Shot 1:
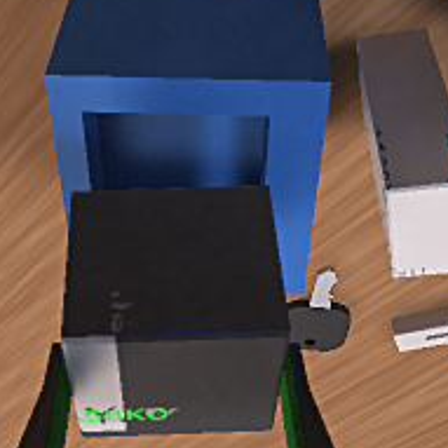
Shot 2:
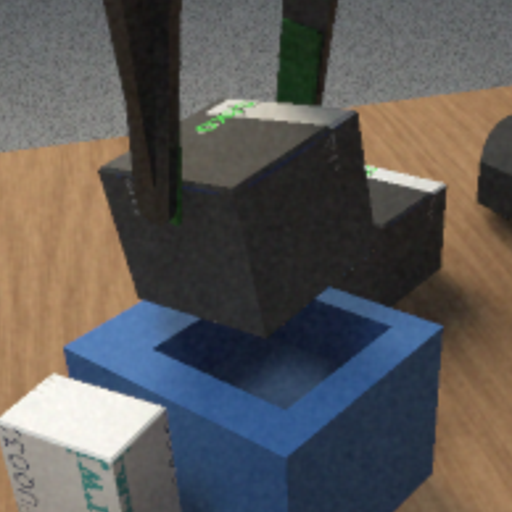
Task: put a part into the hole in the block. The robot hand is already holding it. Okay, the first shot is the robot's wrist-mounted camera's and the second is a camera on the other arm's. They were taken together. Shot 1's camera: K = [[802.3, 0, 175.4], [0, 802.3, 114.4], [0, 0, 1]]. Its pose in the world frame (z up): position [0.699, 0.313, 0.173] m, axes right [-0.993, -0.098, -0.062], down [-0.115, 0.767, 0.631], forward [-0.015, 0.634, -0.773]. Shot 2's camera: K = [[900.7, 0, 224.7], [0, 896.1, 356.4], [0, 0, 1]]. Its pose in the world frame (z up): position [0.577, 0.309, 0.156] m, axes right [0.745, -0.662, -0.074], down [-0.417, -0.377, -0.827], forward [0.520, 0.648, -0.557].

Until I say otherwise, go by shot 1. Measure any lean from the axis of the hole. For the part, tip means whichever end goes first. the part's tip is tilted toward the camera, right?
yes
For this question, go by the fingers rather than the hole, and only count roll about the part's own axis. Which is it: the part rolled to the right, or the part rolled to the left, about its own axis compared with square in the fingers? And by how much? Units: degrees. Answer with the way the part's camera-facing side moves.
Left, 0.4 degrees
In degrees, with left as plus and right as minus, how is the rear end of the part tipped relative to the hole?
-5.9°
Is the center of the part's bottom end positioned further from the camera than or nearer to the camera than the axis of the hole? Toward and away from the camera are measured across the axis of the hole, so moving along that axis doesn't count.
Further
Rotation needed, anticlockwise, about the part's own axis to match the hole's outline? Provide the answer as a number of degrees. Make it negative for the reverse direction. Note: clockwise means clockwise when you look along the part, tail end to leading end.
0.6
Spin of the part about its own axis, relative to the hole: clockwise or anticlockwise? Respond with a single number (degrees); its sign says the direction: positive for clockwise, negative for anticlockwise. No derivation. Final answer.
0.6
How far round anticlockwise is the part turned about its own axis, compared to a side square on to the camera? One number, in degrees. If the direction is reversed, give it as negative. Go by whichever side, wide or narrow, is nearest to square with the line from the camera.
-0.6
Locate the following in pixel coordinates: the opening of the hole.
(176, 182)
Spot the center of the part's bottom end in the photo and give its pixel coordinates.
(171, 243)
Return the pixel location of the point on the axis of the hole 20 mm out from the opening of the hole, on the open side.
(170, 250)
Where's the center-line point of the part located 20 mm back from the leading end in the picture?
(174, 328)
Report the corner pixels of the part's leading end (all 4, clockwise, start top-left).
(76, 191), (264, 185), (252, 288), (91, 293)
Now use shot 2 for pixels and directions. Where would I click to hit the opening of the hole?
(272, 337)
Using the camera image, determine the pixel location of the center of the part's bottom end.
(257, 276)
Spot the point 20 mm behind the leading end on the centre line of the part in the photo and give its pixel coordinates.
(238, 195)
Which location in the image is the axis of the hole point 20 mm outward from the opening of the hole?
(268, 260)
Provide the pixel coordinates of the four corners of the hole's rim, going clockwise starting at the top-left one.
(151, 349), (261, 279), (392, 326), (285, 410)
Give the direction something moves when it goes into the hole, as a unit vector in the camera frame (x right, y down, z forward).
[0.07, 0.83, 0.56]
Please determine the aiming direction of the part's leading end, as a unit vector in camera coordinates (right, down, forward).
[0.21, 0.81, 0.55]
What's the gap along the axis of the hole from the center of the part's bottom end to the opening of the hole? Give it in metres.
0.0148 m
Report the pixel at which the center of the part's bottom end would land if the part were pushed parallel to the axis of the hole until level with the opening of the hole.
(260, 332)
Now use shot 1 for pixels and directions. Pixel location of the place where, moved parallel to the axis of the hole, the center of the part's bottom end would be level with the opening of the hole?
(175, 194)
